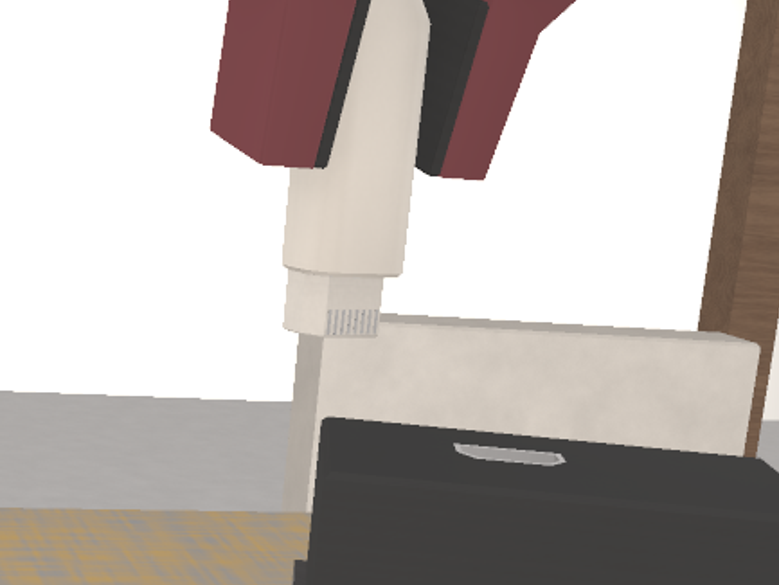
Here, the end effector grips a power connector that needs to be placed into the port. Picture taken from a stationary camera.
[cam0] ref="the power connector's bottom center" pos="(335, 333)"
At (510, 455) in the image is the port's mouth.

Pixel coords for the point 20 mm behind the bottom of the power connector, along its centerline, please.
(350, 190)
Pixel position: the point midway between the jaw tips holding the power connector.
(351, 155)
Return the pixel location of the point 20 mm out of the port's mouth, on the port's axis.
(528, 316)
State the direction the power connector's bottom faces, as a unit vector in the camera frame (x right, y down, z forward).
[-0.10, 0.97, 0.22]
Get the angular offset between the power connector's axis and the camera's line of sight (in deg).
82.2
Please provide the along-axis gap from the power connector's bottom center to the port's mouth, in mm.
14.6
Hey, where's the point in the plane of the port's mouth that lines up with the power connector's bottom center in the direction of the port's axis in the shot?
(325, 434)
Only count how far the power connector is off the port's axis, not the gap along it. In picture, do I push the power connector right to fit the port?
Yes
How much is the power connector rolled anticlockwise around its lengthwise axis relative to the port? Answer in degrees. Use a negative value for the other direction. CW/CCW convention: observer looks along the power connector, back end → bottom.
36.1
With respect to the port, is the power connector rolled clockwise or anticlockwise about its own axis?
anticlockwise
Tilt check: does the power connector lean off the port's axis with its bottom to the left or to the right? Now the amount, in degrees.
0.0°
